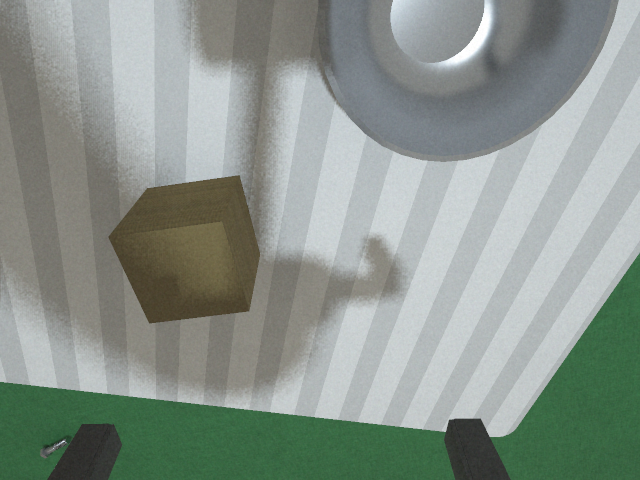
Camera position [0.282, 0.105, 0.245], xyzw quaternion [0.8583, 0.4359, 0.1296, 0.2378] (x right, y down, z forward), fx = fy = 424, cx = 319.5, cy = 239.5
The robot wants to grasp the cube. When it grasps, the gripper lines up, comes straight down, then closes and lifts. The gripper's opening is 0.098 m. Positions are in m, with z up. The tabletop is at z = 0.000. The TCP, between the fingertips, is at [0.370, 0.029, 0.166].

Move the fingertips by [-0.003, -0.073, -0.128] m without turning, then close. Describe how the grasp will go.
It's held firmly, and lifts cleanly.

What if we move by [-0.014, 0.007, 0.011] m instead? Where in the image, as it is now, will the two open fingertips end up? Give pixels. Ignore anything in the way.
[77, 434] and [457, 429]

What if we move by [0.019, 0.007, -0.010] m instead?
[191, 426] and [483, 422]
